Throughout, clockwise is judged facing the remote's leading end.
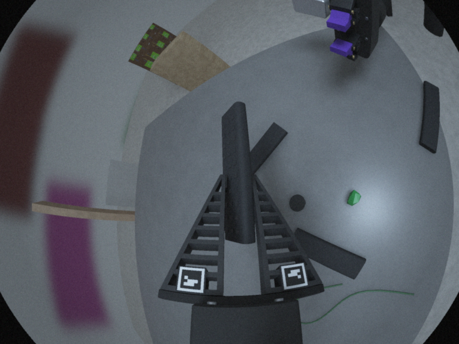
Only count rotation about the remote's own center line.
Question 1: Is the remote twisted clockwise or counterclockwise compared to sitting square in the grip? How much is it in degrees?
counterclockwise, 29°
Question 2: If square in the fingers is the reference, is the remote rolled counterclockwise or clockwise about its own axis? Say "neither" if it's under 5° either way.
counterclockwise
